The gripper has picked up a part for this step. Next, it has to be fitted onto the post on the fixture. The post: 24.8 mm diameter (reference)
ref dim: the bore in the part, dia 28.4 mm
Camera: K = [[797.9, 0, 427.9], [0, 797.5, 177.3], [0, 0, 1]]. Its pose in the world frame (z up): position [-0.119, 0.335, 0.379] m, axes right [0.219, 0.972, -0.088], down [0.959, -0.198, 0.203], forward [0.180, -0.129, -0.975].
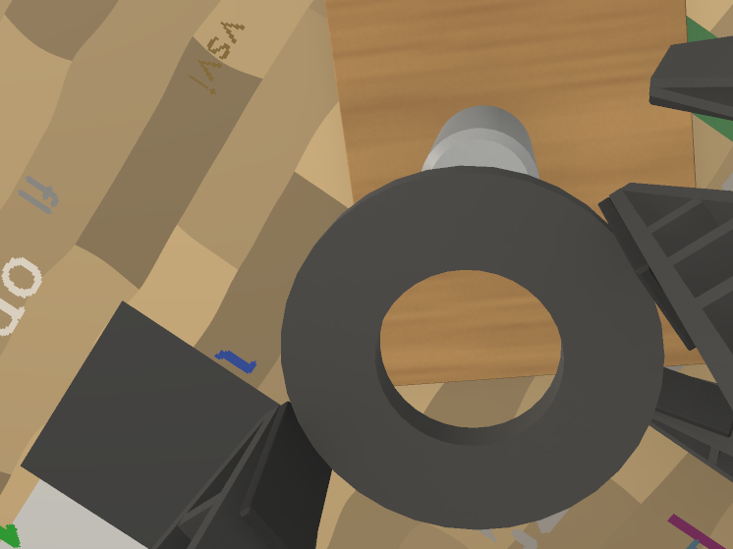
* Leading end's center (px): [469, 345]
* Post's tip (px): [478, 190]
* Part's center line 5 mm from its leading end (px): [468, 358]
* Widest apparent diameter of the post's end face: 103 px
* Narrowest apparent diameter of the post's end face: 99 px
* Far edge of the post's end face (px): [473, 239]
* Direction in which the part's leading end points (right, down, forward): [0.09, -0.21, 0.97]
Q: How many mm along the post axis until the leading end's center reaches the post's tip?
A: Unclear from nearly end-on: roughly 31 to 48 mm. A side view would help.
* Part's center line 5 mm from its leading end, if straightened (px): [468, 358]
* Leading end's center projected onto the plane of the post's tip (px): [477, 265]
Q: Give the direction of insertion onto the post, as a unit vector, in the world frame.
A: [0.00, 0.00, -1.00]
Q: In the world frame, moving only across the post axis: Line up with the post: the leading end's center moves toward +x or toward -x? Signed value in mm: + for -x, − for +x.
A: 15
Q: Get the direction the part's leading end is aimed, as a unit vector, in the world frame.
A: [-0.01, 0.00, -1.00]
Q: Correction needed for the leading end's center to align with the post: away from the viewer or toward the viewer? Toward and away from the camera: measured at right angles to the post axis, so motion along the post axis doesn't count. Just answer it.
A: Toward
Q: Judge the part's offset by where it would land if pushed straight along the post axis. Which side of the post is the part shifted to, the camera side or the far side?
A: The far side, 16 mm.
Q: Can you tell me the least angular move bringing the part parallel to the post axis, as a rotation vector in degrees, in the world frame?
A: [0, 0, 0]
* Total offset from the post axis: 16 mm
